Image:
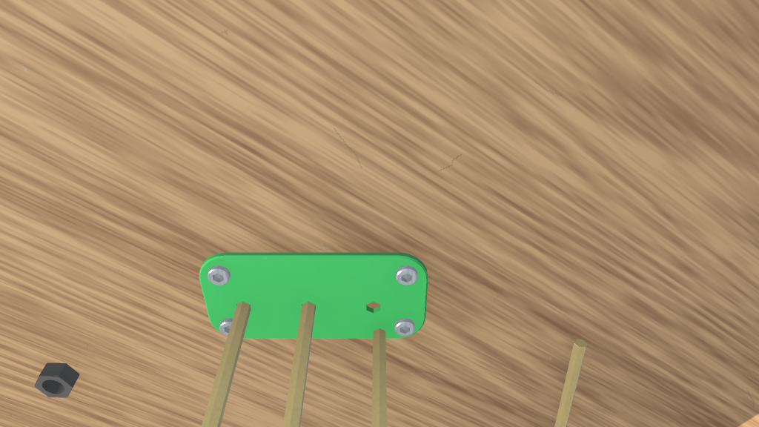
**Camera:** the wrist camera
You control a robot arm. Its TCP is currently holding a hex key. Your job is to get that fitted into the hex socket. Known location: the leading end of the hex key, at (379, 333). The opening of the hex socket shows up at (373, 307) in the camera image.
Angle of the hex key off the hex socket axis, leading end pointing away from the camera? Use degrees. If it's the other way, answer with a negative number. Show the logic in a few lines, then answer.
If it were straight, the hex key would be seen about 47° from end-on
It's seen about 36° from end-on
Its back end leans 47 - 36 = 11° closer to the camera, so its leading end points farther from the camera
Final answer: 11
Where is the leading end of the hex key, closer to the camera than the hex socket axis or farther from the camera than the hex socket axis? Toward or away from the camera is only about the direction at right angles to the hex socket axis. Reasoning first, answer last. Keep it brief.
Leading end at (379, 333), hex socket at (373, 307)
Gap along the axis ≈ 0.5 mm
Pushed straight in, it lands at (379, 332)
Its miss has a component of 24.7 px farther from the camera
Scale that way ≈ 2.69 px/mm
Offset = 24.7 / 2.69 = 9.2 mm
Final answer: farther
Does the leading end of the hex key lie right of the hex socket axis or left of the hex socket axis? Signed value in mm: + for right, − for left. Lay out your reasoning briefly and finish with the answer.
Leading end at (379, 333), hex socket at (373, 307)
Gap along the axis ≈ 0.5 mm
Pushed straight in, it lands at (379, 332)
Its miss has a component of 5.8 px right
Scale that way ≈ 3.78 px/mm
Offset = 5.8 / 3.78 = 1.5 mm
Final answer: 1.5
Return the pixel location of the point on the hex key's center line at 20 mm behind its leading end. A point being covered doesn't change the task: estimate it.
(379, 384)
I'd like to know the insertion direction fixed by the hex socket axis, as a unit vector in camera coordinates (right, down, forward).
[0.00, -0.57, 0.82]
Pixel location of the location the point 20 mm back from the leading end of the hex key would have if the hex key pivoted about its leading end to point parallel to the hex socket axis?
(379, 395)
